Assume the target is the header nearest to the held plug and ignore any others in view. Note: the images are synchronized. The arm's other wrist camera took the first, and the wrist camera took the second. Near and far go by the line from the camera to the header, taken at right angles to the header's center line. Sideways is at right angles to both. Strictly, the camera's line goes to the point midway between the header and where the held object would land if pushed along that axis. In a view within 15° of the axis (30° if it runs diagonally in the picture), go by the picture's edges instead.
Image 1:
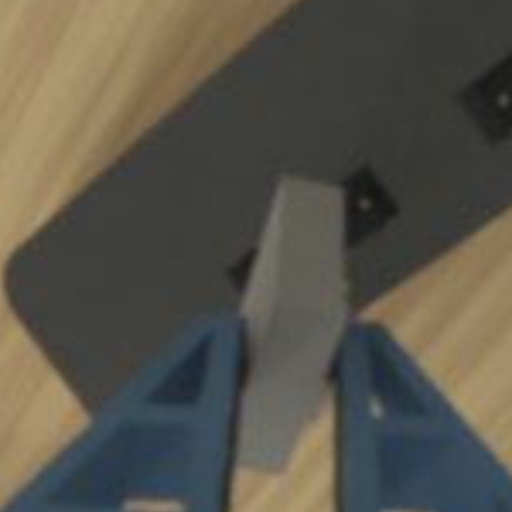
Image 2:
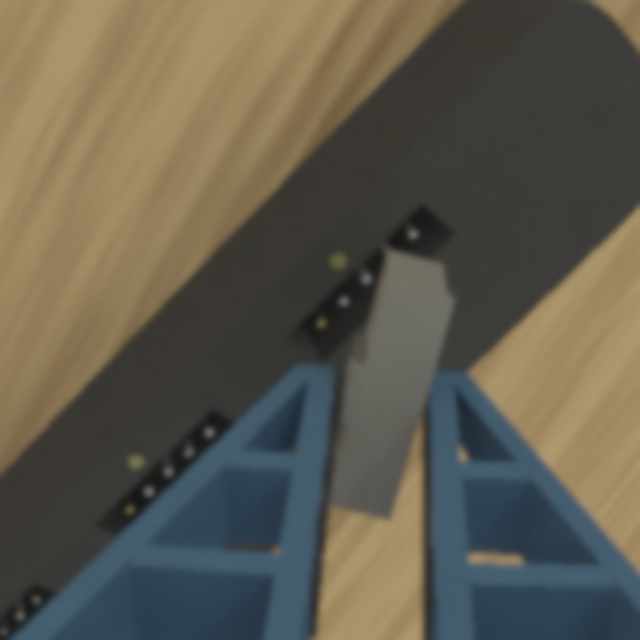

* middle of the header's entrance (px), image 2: (370, 285)
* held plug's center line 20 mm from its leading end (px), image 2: (388, 404)

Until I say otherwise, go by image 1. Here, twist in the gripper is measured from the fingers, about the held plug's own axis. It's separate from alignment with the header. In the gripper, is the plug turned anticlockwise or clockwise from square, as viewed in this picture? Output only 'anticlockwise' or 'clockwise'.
clockwise

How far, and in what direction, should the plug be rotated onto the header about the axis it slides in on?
30.5 degrees clockwise

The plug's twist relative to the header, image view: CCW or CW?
CCW

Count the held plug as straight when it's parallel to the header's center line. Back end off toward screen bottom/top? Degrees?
Toward screen bottom, 21.8°

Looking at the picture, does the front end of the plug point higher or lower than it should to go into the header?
higher
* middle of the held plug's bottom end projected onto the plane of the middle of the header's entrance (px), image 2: (359, 299)
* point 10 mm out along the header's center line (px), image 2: (398, 330)
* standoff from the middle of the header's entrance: 11.2 mm
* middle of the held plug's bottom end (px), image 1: (286, 261)
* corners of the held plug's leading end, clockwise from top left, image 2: (388, 249), (442, 263), (391, 445), (339, 432)
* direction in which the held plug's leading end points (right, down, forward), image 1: [0.06, -0.64, 0.77]
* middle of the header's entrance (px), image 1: (310, 243)

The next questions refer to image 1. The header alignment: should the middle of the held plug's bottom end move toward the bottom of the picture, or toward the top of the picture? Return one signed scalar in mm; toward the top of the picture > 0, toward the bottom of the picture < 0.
-1.8
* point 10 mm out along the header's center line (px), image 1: (277, 270)
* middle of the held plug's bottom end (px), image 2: (389, 350)
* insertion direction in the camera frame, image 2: [-0.31, -0.53, 0.79]

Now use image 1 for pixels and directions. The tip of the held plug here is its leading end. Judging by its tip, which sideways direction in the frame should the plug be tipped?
Right
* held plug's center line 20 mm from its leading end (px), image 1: (279, 392)
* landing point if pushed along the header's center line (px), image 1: (322, 231)
